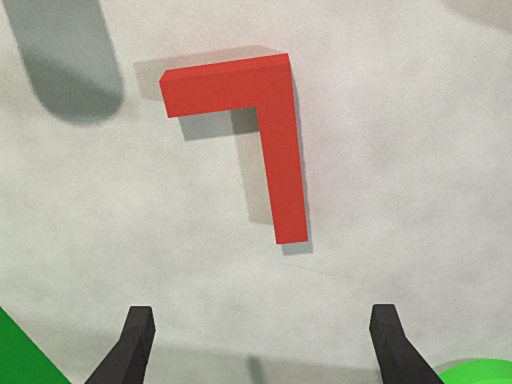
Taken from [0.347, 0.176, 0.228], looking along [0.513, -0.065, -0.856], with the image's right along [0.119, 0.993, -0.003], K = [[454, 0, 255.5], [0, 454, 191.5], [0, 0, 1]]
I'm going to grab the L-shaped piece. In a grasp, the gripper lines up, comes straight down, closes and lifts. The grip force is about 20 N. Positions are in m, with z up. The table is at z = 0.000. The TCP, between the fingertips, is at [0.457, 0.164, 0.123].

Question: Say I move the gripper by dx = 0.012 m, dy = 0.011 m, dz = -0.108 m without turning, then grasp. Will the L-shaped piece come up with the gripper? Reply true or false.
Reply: true

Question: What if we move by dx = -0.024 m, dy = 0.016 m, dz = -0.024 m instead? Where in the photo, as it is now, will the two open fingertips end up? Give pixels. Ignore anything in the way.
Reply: [197, 212] and [403, 209]

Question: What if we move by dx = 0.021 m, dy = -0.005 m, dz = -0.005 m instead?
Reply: [157, 350] and [353, 349]

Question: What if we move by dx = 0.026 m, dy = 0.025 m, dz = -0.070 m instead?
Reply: [245, 242] and [390, 241]

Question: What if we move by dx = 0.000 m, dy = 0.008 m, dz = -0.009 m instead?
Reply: [182, 296] and [388, 294]

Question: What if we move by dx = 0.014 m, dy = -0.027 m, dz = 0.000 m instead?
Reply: [86, 353] and [289, 351]

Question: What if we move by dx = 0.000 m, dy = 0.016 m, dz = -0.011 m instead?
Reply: [205, 290] and [410, 288]
